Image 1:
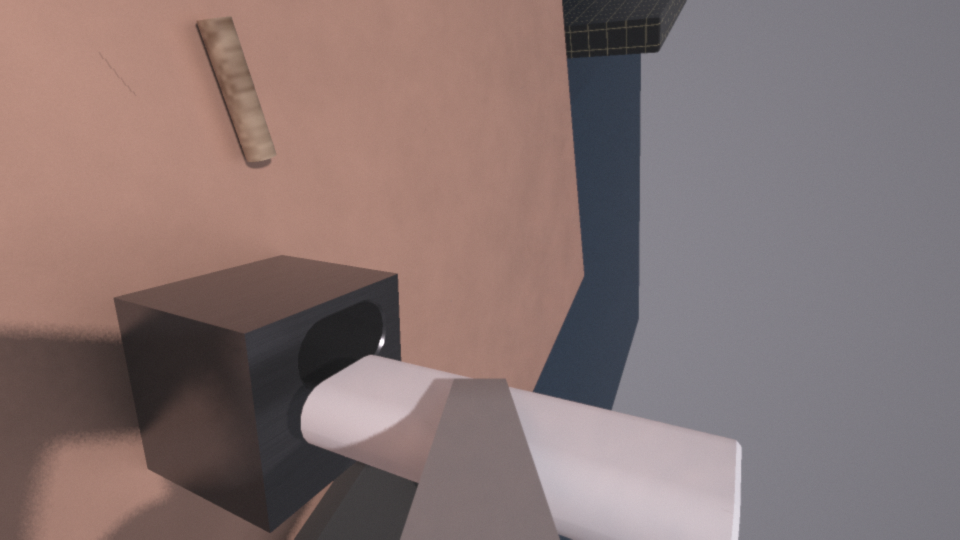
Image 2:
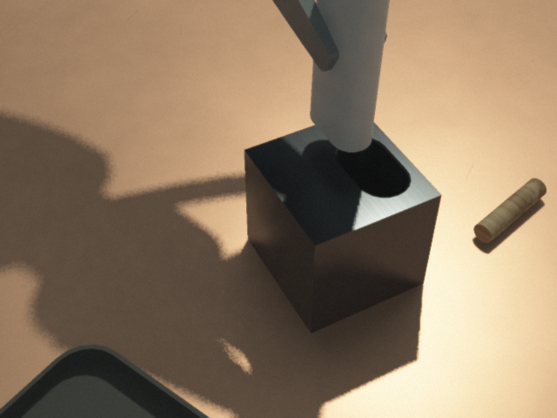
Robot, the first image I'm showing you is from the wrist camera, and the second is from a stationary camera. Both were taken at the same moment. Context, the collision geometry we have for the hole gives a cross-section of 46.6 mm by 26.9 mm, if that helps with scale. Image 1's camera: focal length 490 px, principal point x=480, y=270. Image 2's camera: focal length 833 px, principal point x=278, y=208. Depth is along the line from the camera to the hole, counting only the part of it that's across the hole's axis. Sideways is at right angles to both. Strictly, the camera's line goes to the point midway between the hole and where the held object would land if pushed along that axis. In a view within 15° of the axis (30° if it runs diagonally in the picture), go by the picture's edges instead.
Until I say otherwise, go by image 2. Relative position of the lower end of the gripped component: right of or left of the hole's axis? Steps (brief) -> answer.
Leading end at x=340, y=128, hole at x=372, y=166
Gap along the axis ≈ 15.1 mm
Pushed straight in, it lands at x=338, y=150
Its miss has a component of 35.1 px left
Scale that way ≈ 1.91 px/mm
Offset = 35.1 / 1.91 = 18.4 mm
Answer: left
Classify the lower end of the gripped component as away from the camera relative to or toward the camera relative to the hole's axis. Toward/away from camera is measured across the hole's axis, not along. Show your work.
Image 2: leading end at x=340, y=128, hole at x=372, y=166
Image 1: leading end at x=344, y=396, hole at x=346, y=343
Let g be the gap along the axis, d the offset away from image 2's camera, and s the offset to the right in image 2
s ≈ -18.3 mm
In image 2 it looks 17.4 mm out along the axis: 0.73 g + 0.68 d + 0.02 s = 17.4
In image 1 it looks 4.5 mm out along the axis: 0.77 g - 0.63 d + 0.05 s = 4.5
Solving: g = 15.1 mm, d = 9.9 mm
Answer: away
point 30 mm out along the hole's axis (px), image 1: x=410, y=359
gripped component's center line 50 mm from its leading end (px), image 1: x=471, y=433
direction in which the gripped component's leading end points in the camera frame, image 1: [-0.88, -0.11, 0.45]
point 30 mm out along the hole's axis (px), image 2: x=377, y=121
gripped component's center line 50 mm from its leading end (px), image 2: x=347, y=47
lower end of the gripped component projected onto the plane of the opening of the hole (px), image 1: x=312, y=386
